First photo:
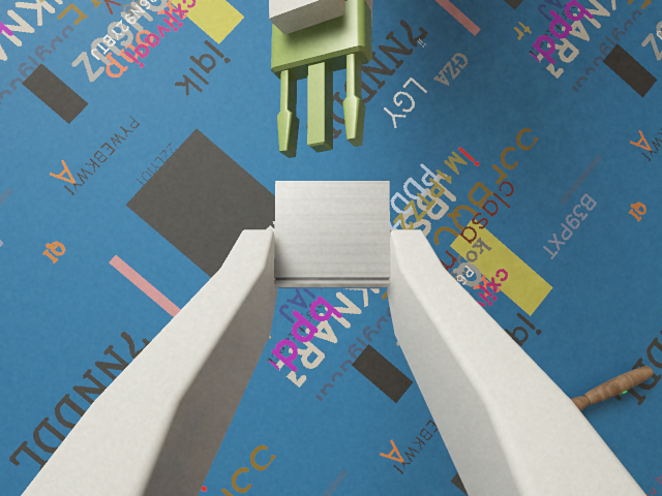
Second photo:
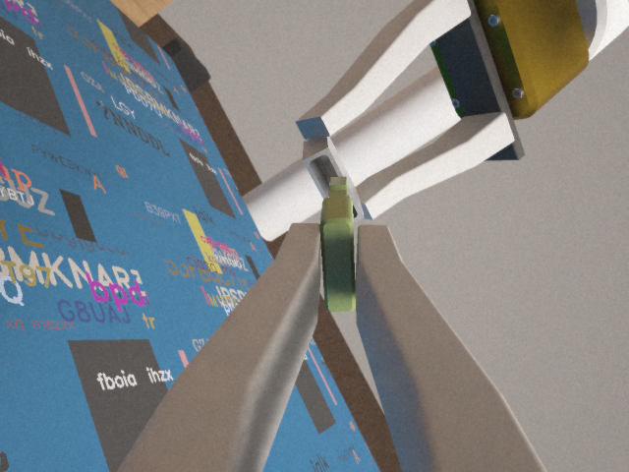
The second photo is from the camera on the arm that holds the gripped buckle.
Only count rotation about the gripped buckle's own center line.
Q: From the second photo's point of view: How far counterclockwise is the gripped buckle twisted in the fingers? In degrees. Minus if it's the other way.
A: 4

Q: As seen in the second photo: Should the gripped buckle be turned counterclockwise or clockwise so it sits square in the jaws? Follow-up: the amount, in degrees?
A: clockwise, 4 degrees
